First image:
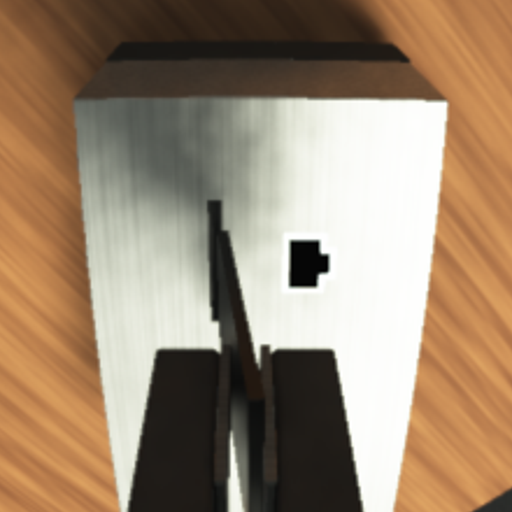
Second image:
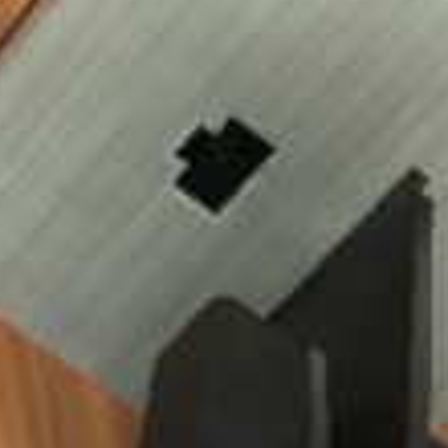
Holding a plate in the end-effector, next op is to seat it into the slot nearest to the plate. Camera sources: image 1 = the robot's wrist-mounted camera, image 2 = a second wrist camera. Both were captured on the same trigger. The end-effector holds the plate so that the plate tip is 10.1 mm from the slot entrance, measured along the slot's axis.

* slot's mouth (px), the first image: (215, 263)
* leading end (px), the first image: (223, 294)
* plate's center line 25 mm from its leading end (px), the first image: (235, 363)
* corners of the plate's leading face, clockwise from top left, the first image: (217, 230), (228, 230), (230, 352), (219, 353)
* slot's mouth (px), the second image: (343, 254)
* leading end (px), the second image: (343, 276)
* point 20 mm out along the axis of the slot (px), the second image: (348, 342)
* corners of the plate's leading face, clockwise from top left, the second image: (418, 187), (432, 199), (273, 359), (258, 348)
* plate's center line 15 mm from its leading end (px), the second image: (333, 339)
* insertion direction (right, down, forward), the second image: [0.00, -0.41, 0.91]
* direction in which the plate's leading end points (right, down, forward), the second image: [0.09, -0.35, 0.93]
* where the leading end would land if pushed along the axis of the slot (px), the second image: (340, 235)
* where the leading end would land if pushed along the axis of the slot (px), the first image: (225, 271)

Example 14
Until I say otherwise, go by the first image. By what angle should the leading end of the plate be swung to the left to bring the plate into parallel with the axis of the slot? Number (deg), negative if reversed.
-6

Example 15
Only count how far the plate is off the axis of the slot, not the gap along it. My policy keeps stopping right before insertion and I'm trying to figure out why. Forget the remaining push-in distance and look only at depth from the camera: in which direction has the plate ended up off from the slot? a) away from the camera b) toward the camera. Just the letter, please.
a

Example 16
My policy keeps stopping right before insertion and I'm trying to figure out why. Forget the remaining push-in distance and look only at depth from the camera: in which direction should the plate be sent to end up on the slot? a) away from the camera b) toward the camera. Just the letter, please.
b

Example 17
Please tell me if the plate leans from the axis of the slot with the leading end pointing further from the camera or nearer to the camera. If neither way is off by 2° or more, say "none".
none

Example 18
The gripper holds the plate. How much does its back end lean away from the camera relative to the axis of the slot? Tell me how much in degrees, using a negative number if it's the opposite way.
-1

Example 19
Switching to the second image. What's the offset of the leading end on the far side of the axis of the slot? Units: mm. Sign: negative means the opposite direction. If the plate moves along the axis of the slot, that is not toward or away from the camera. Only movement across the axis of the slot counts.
-2.7

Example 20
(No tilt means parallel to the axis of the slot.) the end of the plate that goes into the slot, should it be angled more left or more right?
left

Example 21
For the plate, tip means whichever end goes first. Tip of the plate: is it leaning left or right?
Right.

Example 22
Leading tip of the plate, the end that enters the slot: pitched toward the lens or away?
Away

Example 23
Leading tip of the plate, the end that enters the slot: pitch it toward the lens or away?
Toward the lens
